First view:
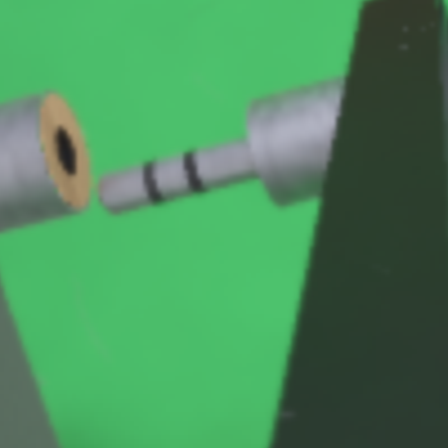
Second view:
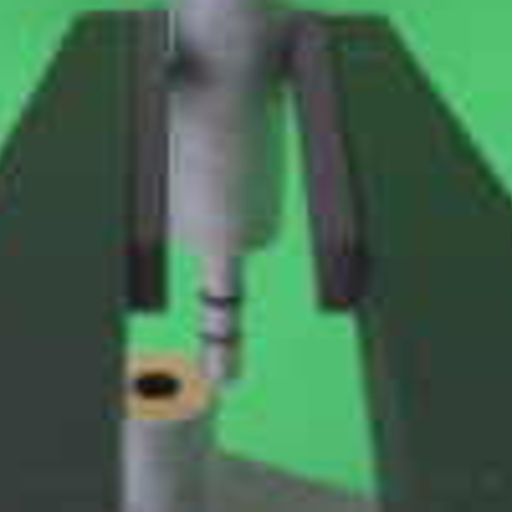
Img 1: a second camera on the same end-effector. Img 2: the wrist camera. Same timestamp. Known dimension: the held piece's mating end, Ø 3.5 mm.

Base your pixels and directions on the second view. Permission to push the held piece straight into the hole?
No. Move the held piece 5.0 mm left. Then slide it straight in.

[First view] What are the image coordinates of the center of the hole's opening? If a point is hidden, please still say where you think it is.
(65, 151)

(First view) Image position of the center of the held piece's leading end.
(103, 195)

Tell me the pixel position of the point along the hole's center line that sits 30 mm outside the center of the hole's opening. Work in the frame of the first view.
(431, 53)

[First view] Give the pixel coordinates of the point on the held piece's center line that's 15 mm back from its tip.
(279, 150)

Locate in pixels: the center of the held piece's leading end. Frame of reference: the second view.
(219, 378)

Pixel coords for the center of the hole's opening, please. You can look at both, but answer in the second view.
(156, 386)

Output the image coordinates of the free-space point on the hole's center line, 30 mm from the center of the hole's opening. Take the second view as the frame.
(162, 44)

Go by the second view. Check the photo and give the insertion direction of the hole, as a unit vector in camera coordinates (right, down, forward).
[-0.03, 0.91, 0.42]

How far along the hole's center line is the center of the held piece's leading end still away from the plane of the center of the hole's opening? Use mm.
1.0 mm

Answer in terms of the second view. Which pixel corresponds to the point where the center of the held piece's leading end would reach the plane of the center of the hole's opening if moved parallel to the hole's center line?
(219, 388)

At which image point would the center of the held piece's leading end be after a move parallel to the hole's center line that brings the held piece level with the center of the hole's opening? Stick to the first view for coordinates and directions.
(91, 198)
